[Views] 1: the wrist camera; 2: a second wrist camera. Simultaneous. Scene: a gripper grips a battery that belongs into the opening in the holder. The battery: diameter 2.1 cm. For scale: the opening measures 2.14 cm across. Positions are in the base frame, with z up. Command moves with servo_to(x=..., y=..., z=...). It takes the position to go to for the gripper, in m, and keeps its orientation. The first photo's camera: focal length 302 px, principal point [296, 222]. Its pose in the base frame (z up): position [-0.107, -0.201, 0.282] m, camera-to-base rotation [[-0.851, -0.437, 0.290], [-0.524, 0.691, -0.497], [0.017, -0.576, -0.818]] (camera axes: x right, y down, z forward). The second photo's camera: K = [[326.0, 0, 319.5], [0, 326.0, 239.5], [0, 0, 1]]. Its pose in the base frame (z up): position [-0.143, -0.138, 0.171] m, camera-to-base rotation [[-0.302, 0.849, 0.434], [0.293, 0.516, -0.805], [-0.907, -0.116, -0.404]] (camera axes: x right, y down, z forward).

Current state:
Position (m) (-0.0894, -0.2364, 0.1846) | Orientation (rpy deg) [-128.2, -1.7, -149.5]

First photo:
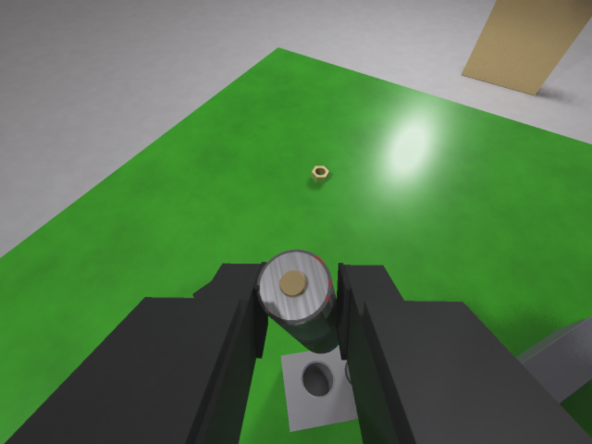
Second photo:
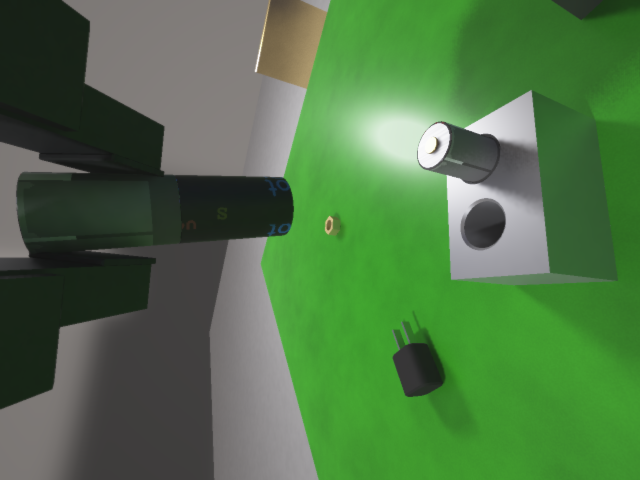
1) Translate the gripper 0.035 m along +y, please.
servo_to(x=-0.0894, y=-0.2014, z=0.1846)
